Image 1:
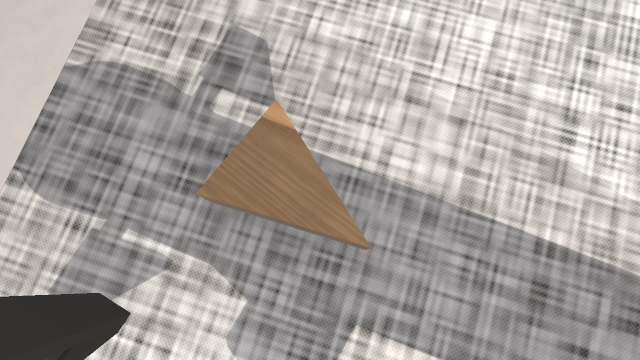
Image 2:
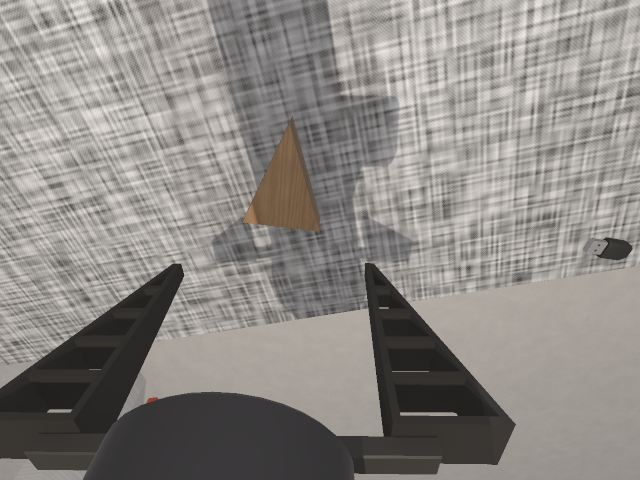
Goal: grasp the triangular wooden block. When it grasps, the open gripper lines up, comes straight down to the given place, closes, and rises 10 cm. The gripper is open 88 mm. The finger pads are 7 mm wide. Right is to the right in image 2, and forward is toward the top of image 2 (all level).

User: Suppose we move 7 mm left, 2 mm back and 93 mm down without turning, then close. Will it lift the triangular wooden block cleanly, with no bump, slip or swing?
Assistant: No.
